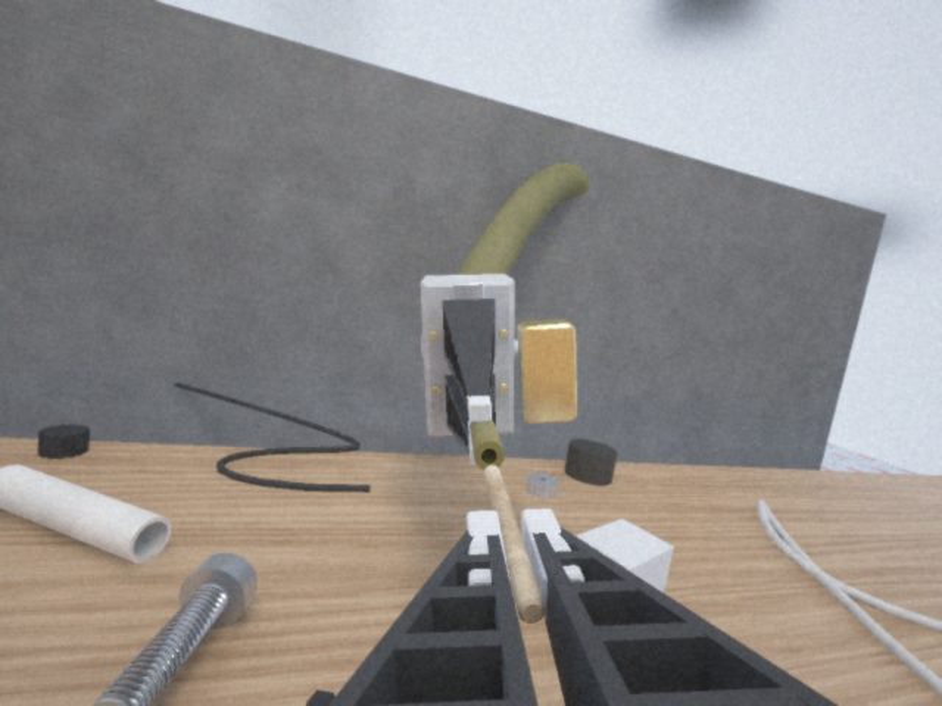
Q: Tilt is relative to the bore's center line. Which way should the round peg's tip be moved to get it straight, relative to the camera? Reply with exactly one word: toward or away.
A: away
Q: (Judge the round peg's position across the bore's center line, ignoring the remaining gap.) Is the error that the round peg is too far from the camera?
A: Yes
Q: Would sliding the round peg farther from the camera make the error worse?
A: Yes
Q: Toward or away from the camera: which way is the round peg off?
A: Away from the camera
